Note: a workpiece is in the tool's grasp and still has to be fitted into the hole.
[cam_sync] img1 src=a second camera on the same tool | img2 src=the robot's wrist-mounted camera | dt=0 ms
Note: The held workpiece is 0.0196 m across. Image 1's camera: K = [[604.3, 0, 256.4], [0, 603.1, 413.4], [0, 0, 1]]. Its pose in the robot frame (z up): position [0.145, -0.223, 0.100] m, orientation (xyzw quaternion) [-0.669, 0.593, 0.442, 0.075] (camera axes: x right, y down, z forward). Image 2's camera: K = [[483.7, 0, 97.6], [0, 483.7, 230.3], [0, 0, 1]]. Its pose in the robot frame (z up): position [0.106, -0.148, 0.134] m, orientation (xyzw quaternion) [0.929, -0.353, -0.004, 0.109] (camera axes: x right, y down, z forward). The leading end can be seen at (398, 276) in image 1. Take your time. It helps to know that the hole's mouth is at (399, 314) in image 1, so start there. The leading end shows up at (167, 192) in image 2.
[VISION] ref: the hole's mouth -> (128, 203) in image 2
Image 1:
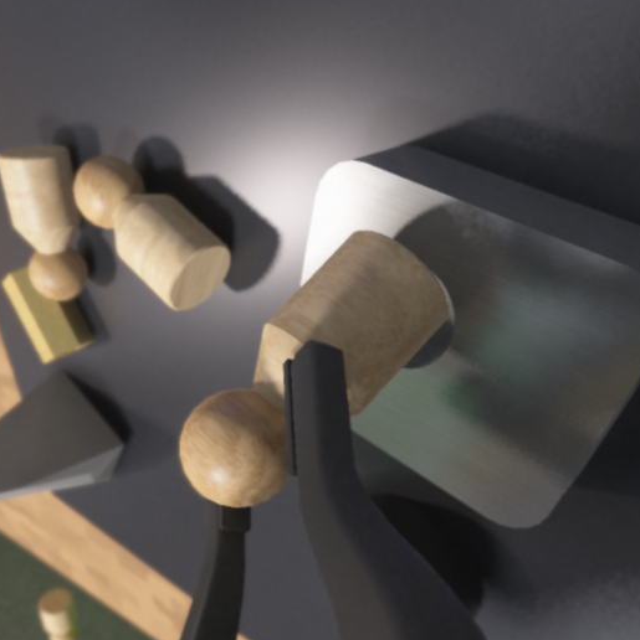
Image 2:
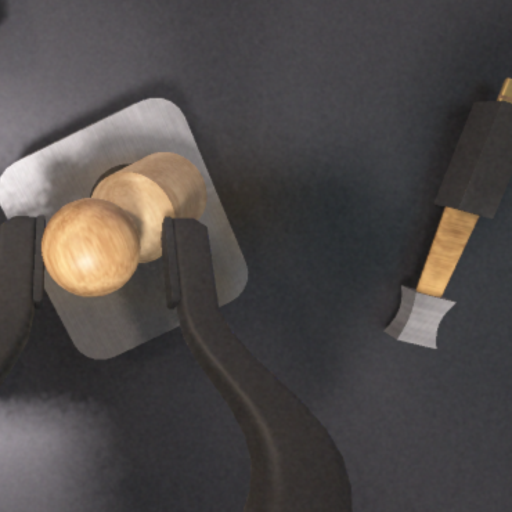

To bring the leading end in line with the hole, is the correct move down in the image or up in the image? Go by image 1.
down
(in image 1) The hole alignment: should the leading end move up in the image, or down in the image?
down
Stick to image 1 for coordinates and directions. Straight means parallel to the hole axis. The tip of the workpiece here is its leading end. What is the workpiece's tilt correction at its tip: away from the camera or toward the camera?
The tip needs 31° away from the camera.
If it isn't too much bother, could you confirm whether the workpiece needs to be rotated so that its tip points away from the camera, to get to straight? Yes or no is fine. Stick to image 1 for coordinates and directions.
Yes
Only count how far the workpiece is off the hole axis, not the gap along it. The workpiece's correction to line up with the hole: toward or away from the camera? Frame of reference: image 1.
Away
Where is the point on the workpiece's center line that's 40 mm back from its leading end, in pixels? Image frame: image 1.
(219, 468)
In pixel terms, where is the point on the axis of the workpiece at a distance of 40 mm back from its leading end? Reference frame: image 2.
(78, 256)
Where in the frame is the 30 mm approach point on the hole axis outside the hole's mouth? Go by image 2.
(150, 227)
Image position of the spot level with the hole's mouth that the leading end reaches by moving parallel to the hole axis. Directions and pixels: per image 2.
(162, 189)
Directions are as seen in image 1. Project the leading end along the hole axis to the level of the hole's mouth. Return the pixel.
(417, 266)
